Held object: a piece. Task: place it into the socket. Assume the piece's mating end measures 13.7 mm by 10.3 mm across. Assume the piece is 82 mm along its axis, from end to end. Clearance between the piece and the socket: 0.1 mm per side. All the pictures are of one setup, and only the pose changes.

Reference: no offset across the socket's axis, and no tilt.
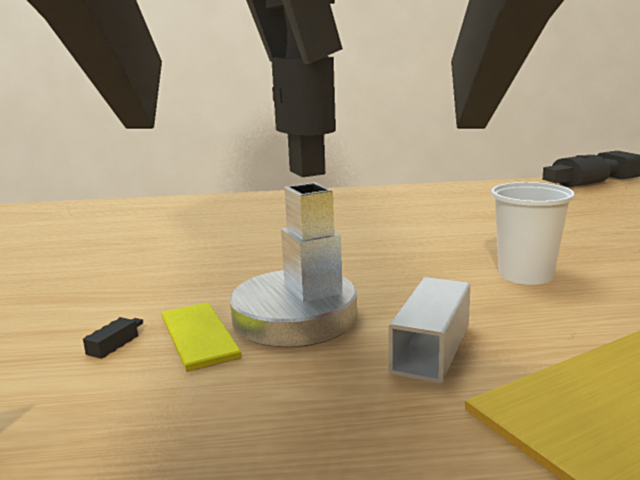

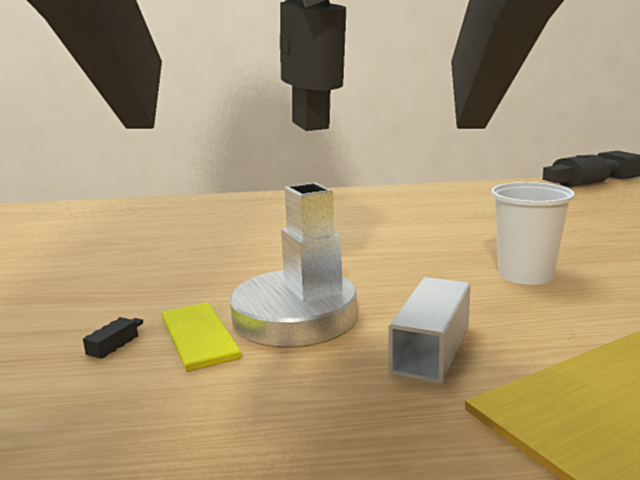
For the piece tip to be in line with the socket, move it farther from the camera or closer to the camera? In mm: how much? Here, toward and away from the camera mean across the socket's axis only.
Closer, 1.0 mm
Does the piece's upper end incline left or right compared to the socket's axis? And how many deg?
Right, 3.5 degrees
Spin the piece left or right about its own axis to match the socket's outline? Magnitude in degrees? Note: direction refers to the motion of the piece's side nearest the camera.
Left, 1.0 degrees
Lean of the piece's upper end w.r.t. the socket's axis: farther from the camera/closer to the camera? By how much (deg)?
Closer, 7.9 degrees
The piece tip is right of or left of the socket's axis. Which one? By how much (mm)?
Right, 2.1 mm

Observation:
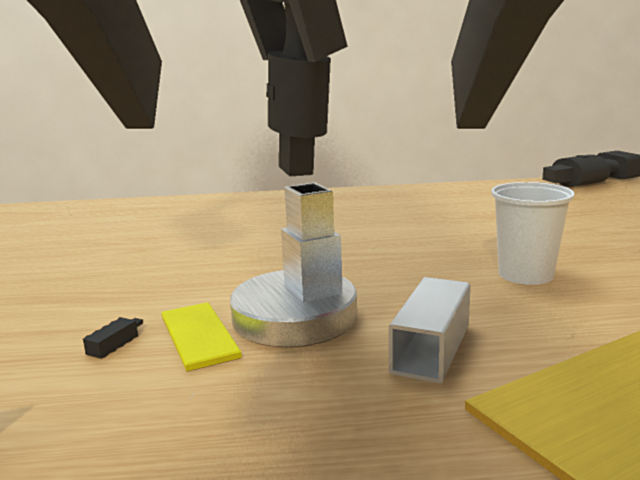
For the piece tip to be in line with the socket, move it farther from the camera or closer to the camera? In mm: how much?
Farther, 0.8 mm
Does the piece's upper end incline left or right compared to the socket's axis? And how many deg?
Right, 4.6 degrees
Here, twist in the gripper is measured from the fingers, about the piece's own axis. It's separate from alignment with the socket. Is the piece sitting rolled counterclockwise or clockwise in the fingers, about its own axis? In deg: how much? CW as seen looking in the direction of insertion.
Clockwise, 8.3 degrees
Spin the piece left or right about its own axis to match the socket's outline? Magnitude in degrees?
Right, 2.8 degrees
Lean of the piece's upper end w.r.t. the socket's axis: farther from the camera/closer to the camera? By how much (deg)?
Closer, 4.7 degrees
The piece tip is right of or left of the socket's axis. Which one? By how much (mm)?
Left, 4.7 mm

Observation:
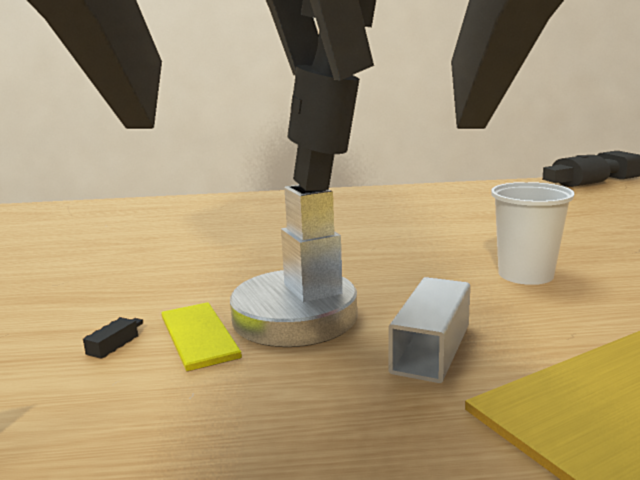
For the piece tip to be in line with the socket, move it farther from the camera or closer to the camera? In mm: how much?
Farther, 1.8 mm
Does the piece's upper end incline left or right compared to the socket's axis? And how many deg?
Right, 10.8 degrees
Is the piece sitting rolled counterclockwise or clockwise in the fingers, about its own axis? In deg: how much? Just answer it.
Counterclockwise, 0.5 degrees
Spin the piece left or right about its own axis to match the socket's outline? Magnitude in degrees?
0.0 degrees
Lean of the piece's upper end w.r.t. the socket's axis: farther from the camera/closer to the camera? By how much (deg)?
Closer, 3.3 degrees
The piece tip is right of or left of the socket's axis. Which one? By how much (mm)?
Right, 1.0 mm

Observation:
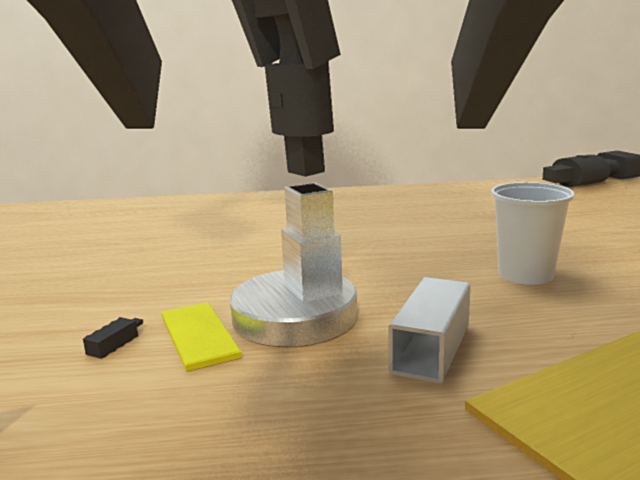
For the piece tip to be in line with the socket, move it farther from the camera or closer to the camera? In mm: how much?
Closer, 12.4 mm
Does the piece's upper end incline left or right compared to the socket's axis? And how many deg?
Left, 2.6 degrees
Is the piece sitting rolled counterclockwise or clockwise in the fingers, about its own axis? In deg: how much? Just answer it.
0.0 degrees
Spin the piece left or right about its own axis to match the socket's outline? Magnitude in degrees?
Left, 11.9 degrees
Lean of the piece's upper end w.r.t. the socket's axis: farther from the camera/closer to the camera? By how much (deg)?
Closer, 0.6 degrees
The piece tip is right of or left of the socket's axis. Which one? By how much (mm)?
Left, 0.5 mm

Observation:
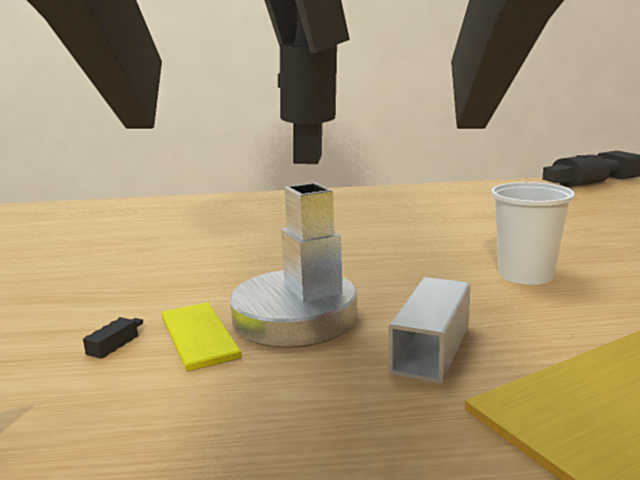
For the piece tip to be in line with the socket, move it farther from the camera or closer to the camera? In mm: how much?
Closer, 3.3 mm
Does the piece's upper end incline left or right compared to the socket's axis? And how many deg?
Right, 3.1 degrees
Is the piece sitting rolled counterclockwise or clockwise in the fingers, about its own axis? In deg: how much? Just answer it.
Clockwise, 30.2 degrees
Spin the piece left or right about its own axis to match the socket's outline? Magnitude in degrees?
Right, 30.2 degrees
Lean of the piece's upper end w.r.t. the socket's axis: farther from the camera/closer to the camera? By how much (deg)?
Closer, 2.2 degrees
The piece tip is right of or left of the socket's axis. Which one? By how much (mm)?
Right, 0.4 mm

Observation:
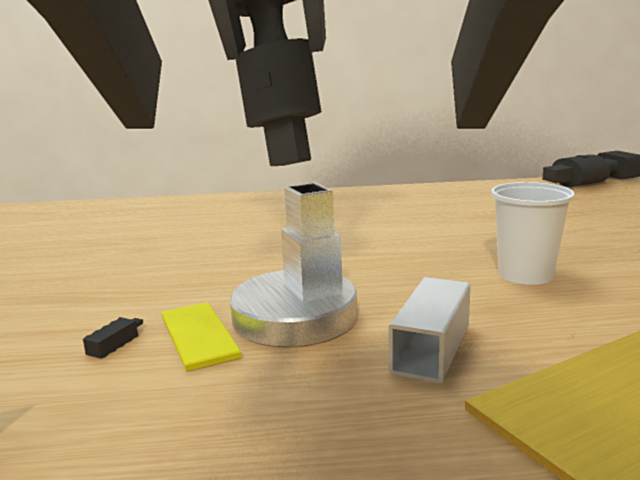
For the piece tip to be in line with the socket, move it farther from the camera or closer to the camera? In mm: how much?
Farther, 2.0 mm
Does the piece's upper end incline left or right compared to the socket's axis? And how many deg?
Left, 6.4 degrees
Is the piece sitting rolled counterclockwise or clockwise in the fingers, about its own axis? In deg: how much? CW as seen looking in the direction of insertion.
Clockwise, 21.0 degrees
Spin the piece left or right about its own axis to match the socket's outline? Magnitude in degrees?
Left, 37.0 degrees
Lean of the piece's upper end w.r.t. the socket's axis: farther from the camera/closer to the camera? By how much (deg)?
Farther, 15.0 degrees
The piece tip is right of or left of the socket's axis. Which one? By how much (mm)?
Left, 6.5 mm

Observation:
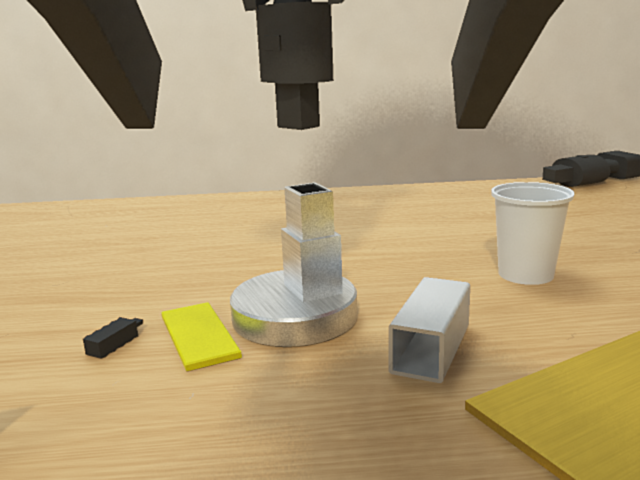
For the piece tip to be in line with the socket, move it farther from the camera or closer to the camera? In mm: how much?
Farther, 2.4 mm
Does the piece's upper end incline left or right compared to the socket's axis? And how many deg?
0.0 degrees
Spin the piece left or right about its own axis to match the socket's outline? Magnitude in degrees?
Left, 22.2 degrees
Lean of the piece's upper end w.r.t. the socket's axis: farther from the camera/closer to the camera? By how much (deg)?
0.0 degrees
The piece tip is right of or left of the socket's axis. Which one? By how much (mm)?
Left, 2.6 mm
